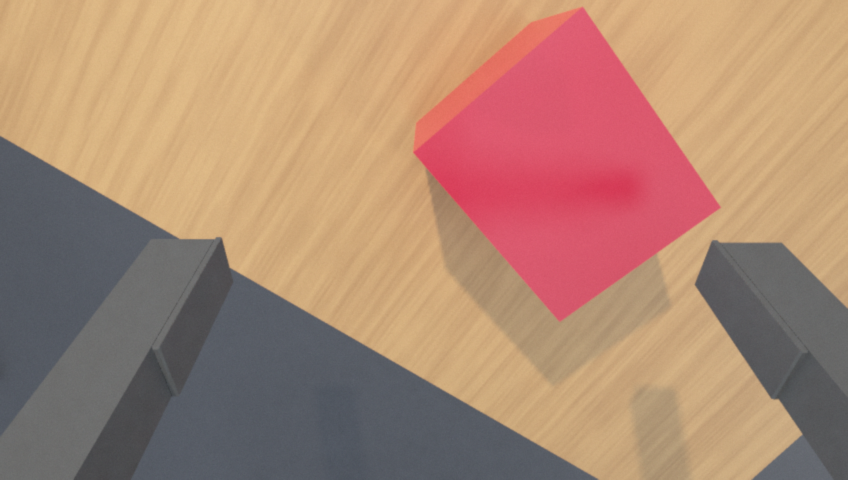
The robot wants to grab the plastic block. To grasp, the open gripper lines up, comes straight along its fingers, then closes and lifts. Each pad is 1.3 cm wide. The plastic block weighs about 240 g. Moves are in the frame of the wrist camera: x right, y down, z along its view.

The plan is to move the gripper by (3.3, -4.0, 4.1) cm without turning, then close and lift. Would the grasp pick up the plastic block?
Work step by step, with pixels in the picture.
Open fingertips: (388, 122) and (738, 124)
Their height above the table: 5.0 cm
Way in: clear.
The fingers overlap it by 1.9 cm from their tips.
Width at the pads: 7.7 cm
Once gripped, the pads press on it about 15° from head-on.
Weight: about 240 g
Center of mass: (544, 158)
The pads can hold that.
Answer: Yes
